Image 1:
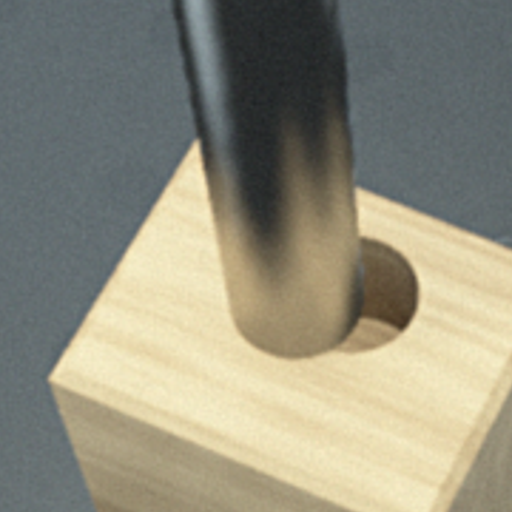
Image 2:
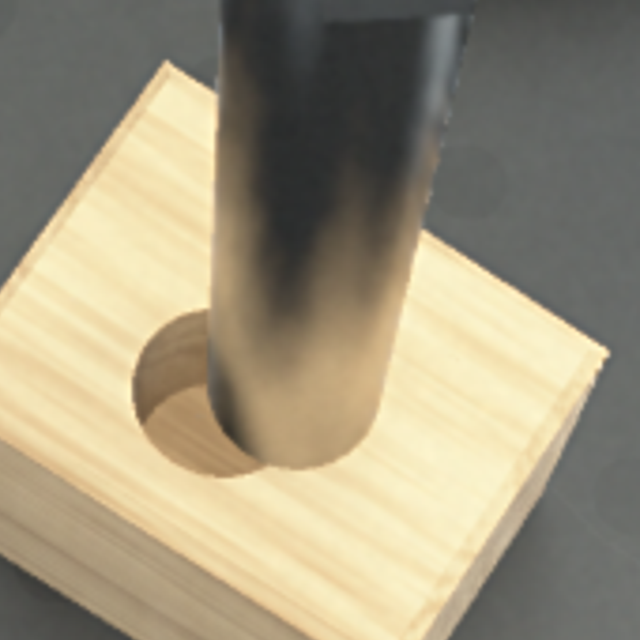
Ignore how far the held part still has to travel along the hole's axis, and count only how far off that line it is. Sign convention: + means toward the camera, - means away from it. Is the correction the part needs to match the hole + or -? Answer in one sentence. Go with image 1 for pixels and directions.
The correction is -.
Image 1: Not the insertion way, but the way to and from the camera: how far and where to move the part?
0.7 mm farther from the camera
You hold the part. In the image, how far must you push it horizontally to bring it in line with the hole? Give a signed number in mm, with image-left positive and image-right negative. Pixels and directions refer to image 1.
-7.6 mm
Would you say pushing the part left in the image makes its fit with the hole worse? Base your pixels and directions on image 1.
Yes
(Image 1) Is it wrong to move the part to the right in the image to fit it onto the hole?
No
